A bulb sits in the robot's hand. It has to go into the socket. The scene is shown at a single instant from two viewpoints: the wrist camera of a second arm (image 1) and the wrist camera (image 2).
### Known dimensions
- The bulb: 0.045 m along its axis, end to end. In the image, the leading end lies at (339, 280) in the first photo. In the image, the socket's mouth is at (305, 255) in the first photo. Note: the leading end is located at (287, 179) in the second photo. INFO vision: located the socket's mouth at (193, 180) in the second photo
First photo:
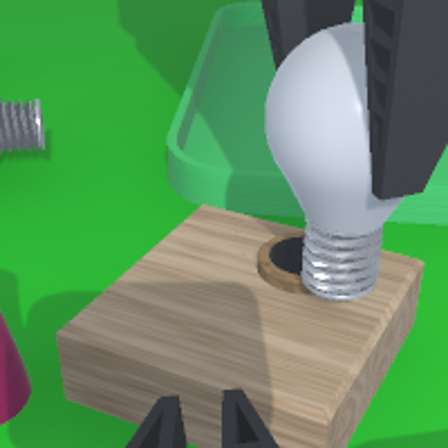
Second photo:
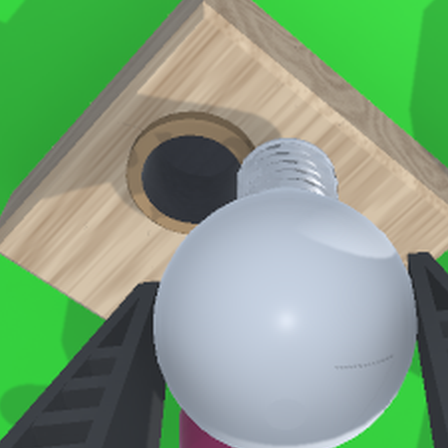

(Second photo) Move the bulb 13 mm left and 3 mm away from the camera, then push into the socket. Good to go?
Yes. It's already straight, so go ahead.
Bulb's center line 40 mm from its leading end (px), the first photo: (359, 63)
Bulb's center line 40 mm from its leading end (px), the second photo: (286, 376)
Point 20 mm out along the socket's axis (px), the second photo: (178, 262)
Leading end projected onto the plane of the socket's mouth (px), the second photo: (288, 170)
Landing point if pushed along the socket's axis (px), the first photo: (337, 291)
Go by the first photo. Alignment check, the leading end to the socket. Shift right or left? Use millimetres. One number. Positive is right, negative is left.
-7
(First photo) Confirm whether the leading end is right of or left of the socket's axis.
Right
